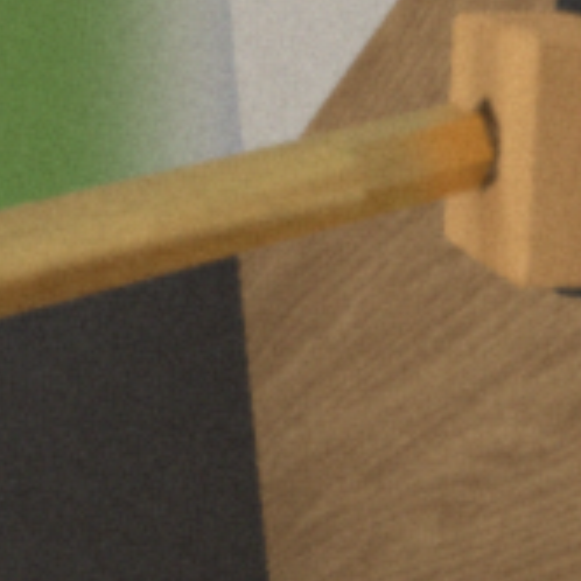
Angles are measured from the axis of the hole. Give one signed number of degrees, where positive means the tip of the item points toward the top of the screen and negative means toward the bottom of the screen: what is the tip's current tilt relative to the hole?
11

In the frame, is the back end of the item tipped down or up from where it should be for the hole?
down

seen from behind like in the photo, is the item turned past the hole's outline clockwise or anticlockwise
anticlockwise

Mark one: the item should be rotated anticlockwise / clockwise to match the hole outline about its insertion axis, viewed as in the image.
clockwise

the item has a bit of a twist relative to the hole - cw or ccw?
ccw

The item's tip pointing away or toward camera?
away

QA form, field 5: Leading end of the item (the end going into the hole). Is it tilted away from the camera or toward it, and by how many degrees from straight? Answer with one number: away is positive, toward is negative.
19°
